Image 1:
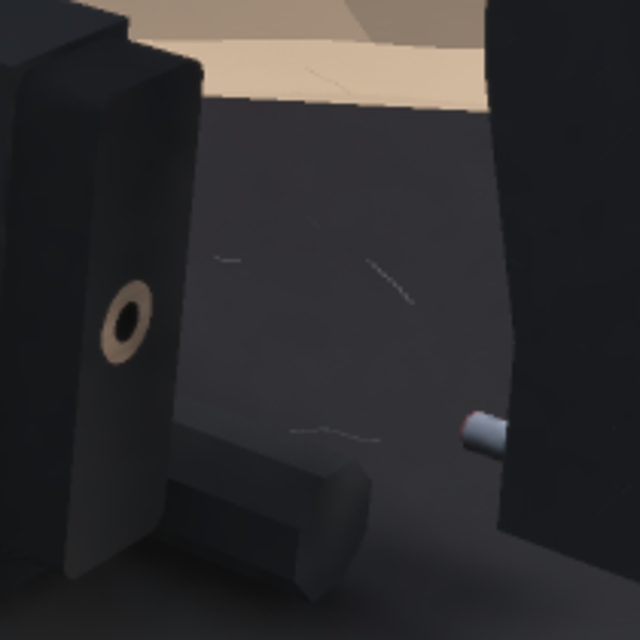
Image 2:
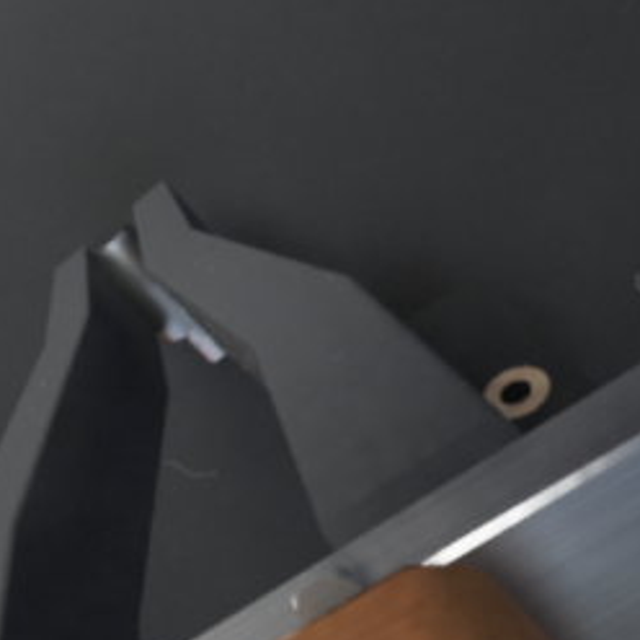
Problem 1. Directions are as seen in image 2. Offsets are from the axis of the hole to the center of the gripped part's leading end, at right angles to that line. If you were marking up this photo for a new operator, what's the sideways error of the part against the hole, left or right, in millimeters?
Left, 36.8 mm
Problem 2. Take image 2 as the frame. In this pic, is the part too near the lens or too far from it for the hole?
Too far
